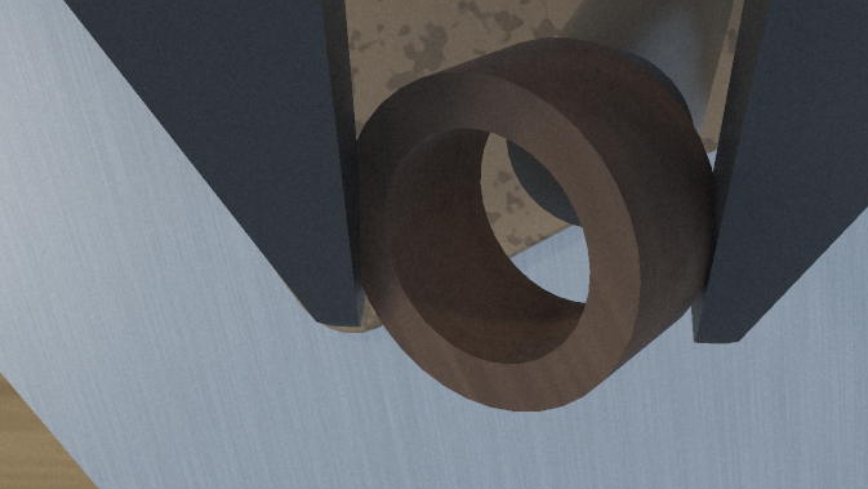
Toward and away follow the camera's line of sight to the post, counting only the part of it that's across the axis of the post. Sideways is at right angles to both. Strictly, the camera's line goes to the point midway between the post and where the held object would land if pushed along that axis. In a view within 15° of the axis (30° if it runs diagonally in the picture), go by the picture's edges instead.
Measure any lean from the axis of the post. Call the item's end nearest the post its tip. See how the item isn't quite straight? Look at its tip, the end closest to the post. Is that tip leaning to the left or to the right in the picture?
Right
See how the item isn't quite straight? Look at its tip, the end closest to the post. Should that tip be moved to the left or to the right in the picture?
Left
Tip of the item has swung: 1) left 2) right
2
